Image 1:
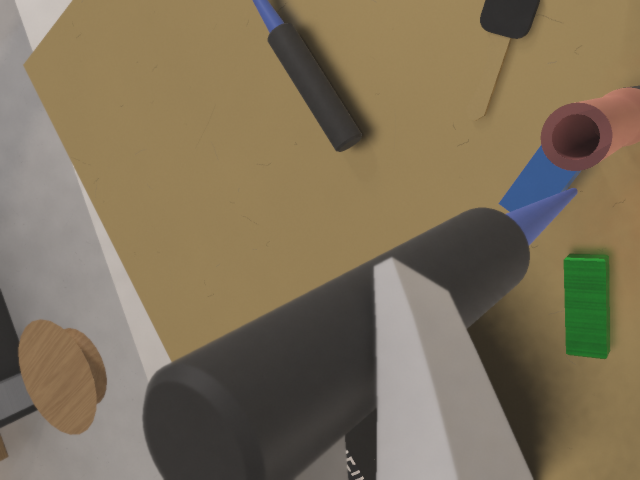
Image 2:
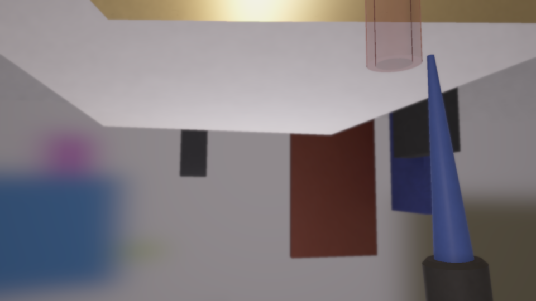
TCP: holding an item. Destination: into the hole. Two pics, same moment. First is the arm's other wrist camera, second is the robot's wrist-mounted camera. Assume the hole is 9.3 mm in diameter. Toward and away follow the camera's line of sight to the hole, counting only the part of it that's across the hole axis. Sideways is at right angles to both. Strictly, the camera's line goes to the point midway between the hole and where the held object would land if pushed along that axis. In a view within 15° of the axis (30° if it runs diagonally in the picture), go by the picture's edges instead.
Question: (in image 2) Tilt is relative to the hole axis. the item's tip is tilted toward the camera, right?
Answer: yes
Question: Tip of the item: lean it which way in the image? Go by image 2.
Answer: Right
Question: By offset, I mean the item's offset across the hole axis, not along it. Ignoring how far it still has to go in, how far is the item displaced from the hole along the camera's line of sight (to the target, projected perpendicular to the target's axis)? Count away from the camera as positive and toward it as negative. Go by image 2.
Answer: -7 mm
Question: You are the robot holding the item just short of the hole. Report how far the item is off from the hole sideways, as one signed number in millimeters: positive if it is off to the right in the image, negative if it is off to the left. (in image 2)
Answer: +8 mm
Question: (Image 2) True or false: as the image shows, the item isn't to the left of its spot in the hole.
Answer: True
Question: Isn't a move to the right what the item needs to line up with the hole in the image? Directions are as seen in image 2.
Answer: No
